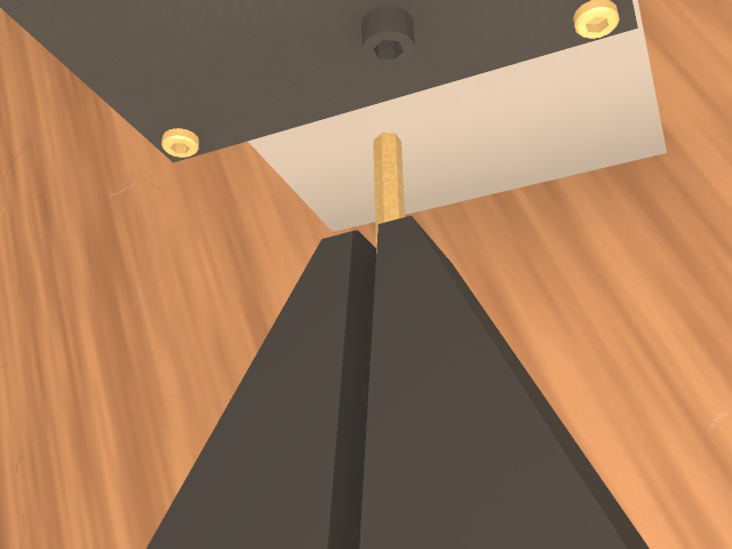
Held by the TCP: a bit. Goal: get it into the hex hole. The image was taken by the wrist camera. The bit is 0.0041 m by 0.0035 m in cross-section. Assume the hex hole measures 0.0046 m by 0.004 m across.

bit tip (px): (387, 139)
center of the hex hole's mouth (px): (388, 50)
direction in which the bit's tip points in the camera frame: [-0.02, -0.89, 0.46]
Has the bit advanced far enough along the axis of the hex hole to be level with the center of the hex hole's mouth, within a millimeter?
no
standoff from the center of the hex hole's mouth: 14.2 mm
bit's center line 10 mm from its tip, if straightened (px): (389, 198)
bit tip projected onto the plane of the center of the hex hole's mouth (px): (384, 62)
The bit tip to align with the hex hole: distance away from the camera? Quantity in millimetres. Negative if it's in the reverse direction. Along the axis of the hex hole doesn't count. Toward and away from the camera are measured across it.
-2.8
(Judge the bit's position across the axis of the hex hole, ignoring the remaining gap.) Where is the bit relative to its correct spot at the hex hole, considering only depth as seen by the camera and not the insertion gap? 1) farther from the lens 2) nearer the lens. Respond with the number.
1
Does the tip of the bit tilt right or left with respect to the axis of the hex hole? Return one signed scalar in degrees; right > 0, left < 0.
0
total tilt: 0°
